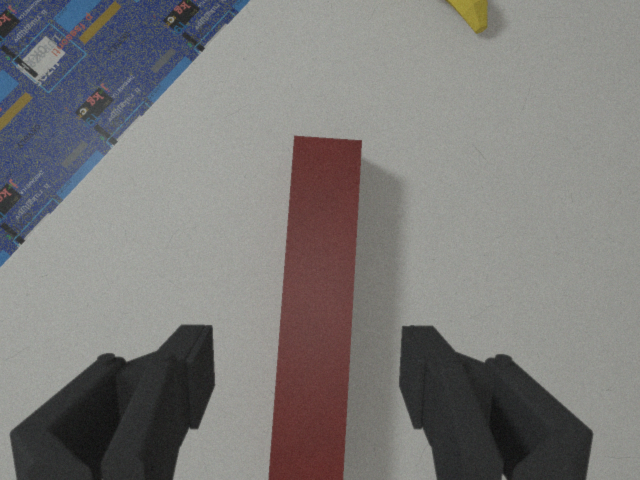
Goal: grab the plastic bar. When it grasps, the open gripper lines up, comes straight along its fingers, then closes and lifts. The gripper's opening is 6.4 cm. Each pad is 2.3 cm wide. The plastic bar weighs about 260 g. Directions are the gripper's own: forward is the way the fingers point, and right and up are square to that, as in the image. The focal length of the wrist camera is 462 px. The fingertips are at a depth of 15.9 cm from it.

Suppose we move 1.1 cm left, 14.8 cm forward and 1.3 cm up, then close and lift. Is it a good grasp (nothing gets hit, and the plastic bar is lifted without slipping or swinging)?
No

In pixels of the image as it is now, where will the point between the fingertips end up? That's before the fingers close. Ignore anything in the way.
(292, 230)

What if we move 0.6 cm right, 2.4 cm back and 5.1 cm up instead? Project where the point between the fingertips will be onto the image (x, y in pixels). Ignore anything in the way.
(330, 224)

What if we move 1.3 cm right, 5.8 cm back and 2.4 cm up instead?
(365, 379)

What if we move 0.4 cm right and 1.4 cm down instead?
(318, 392)

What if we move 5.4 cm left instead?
(149, 354)

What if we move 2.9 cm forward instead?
(308, 322)

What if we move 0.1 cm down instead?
(307, 358)
